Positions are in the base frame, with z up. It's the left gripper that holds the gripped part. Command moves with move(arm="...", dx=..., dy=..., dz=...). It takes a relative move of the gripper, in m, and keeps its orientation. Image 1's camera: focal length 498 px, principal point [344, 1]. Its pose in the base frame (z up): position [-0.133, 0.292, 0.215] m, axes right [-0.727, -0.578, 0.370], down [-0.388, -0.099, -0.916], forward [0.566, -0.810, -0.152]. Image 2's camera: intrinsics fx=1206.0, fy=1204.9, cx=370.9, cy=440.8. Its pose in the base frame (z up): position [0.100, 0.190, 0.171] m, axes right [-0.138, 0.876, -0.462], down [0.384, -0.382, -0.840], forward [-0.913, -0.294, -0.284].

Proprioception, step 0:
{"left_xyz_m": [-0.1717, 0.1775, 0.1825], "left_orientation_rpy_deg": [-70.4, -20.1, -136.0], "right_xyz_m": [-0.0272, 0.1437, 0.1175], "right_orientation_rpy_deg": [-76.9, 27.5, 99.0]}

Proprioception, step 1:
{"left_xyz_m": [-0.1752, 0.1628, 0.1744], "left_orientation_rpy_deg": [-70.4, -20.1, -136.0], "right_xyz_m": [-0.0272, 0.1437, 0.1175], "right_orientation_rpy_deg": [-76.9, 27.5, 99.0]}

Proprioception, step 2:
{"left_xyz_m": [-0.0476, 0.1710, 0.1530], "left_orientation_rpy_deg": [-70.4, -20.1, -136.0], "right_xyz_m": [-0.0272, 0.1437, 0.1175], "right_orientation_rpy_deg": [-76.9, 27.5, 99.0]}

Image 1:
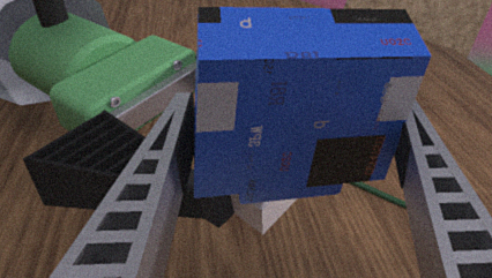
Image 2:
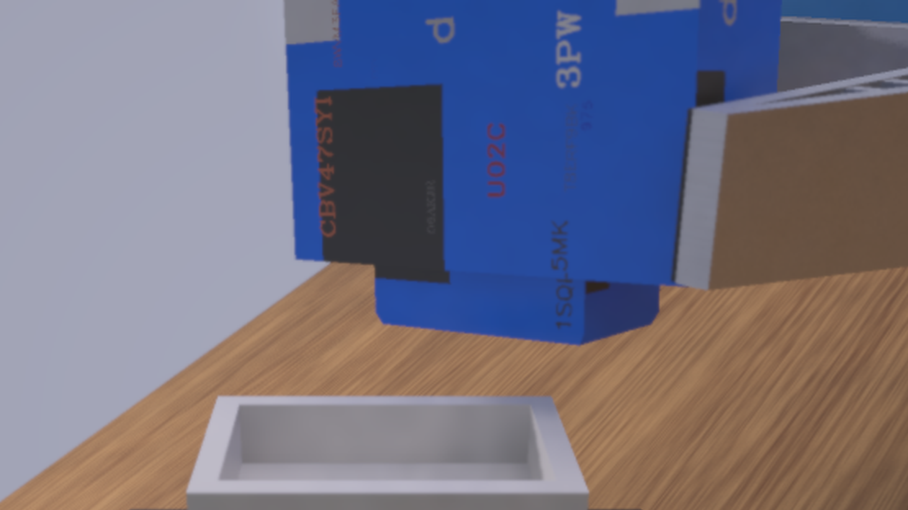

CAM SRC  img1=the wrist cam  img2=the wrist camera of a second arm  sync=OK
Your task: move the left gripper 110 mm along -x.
move(arm="left", dx=-0.1100, dy=0.0000, dz=0.0000)
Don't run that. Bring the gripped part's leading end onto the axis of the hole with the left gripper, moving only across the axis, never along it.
move(arm="left", dx=0.0239, dy=-0.0120, dz=0.0063)
